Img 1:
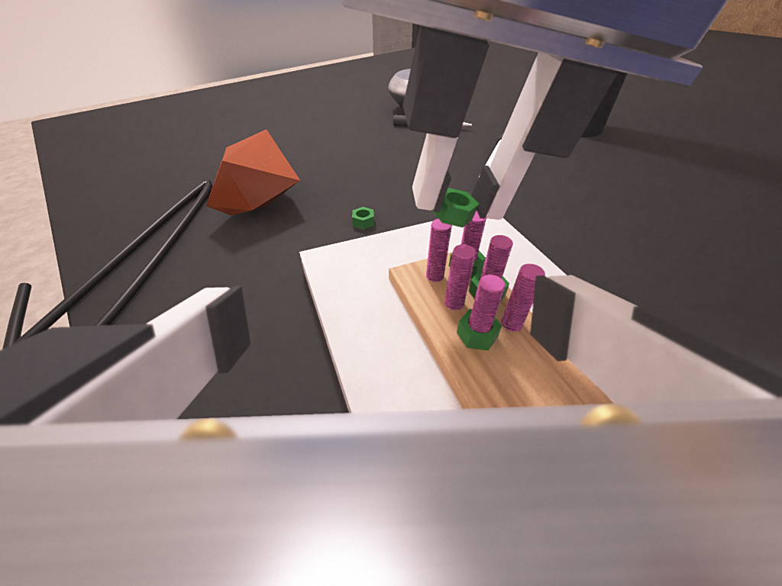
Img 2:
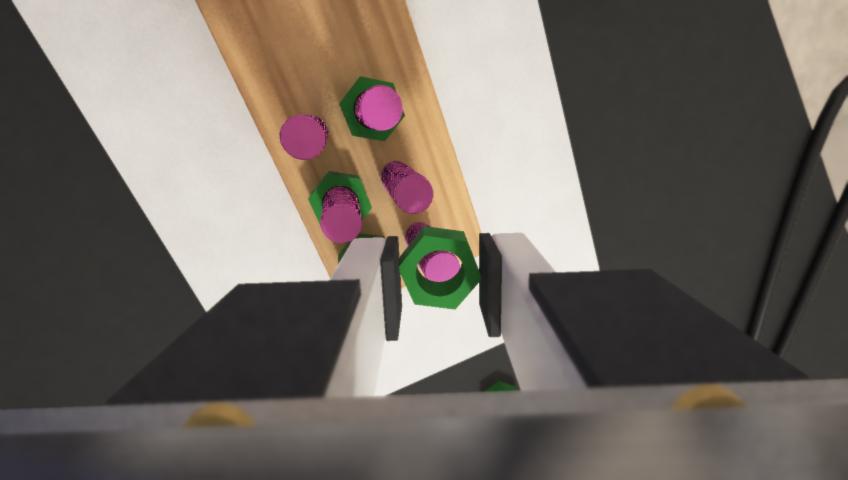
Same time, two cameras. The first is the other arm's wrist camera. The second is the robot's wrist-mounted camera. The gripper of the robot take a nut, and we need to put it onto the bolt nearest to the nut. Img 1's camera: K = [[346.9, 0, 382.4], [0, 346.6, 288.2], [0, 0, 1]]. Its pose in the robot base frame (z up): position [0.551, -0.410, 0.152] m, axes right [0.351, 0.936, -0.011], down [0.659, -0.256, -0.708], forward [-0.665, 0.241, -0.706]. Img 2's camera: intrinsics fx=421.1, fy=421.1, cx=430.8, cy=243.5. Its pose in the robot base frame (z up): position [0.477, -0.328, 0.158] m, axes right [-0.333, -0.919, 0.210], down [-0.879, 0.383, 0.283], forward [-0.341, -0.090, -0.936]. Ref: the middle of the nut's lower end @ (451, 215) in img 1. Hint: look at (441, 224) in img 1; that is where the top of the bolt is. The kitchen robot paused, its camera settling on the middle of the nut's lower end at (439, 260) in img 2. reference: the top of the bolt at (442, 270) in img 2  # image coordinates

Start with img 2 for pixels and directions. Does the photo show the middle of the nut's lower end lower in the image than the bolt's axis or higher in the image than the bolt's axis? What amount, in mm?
5.5 mm higher
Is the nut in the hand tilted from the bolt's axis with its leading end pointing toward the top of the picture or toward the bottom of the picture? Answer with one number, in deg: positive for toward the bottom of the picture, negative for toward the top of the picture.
0
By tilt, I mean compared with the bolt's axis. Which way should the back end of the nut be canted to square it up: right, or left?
It should be canted right.
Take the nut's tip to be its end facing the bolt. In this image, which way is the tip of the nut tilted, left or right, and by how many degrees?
Right, 11 degrees
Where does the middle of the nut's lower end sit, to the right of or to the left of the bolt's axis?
Left
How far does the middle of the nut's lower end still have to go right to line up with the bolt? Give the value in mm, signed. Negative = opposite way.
2.9
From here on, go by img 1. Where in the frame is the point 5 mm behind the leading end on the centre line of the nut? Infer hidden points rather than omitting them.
(455, 206)
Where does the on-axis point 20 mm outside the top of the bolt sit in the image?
(446, 184)
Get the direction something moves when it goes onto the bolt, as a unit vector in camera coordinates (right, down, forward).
[0.01, 0.71, 0.71]
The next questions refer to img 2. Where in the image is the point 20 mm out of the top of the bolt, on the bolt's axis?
(464, 301)
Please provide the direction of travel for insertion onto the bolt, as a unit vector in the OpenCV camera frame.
[-0.21, -0.28, 0.94]
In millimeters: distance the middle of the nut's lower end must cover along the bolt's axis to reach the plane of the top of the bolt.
8.1 mm
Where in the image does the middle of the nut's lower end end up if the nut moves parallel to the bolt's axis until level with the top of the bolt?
(431, 250)
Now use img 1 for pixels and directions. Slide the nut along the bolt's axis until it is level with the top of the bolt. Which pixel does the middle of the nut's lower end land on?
(449, 230)
